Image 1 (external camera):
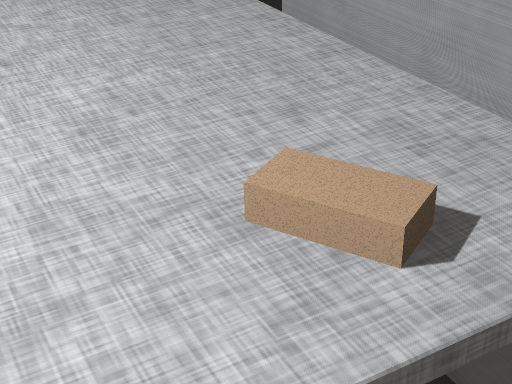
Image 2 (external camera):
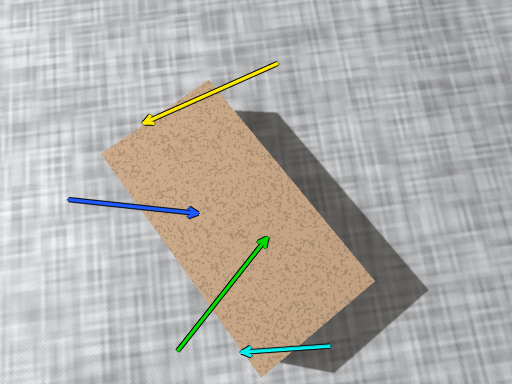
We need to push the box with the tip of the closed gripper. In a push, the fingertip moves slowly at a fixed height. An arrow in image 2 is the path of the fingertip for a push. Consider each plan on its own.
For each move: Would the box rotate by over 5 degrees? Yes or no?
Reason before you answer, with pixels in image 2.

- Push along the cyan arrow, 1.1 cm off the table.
Center of mass: [234, 220]
Path: [329, 346] to [242, 352]
Looking along the push, its line passes 7.3 cm left of the center of mass.
Pushing on the left turns it clockwise.
Answer: Yes

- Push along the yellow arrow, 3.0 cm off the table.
Center of mass: [234, 220]
Path: [276, 63] to [144, 122]
Looking along the push, its line passes 7.3 cm right of the center of mass.
Pushing on the right turns it counterclockwise.
Answer: Yes

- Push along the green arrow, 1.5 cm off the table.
Center of mass: [234, 220]
Path: [178, 350] to [266, 238]
Looking along the push, its line passes 2.1 cm right of the center of mass.
Pushing on the right turns it counterclockwise.
Answer: Yes
